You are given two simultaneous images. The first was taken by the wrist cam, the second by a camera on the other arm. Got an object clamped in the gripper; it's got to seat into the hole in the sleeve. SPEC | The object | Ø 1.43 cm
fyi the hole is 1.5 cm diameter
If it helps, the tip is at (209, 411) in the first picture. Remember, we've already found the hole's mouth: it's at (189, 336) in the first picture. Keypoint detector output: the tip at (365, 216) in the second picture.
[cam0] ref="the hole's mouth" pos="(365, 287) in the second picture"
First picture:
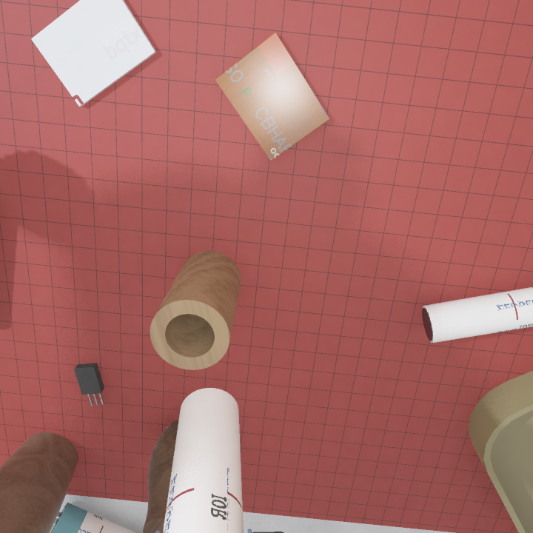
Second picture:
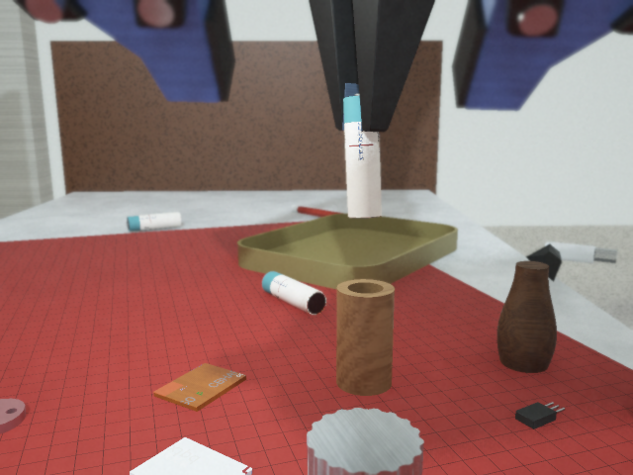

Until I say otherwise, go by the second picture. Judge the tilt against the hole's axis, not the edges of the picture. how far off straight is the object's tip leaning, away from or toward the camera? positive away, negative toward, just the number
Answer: -6°
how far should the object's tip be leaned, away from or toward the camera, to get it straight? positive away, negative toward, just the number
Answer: +6°
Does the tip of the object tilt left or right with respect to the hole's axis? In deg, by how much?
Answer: right, 3°
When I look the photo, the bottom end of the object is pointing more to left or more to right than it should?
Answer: right
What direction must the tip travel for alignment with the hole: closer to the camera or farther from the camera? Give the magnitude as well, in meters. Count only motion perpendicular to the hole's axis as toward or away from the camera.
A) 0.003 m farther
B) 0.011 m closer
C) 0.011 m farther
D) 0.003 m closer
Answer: B
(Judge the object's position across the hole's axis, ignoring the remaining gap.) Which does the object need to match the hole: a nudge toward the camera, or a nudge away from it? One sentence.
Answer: It needs a nudge toward the camera.
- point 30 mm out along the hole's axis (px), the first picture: (166, 399)
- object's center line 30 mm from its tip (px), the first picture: (204, 517)
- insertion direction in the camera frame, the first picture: [0.03, -0.36, 0.93]
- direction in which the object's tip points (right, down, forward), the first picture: [-0.08, -0.36, 0.93]
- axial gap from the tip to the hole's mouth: 0.028 m
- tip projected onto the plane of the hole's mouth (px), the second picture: (364, 279)
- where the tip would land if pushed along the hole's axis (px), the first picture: (223, 349)
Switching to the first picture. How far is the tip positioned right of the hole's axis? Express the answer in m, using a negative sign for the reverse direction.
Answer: +0.011
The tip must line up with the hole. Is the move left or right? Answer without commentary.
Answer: left
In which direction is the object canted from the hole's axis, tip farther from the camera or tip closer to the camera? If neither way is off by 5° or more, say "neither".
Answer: neither
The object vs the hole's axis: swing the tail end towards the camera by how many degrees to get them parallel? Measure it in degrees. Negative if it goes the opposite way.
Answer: -2
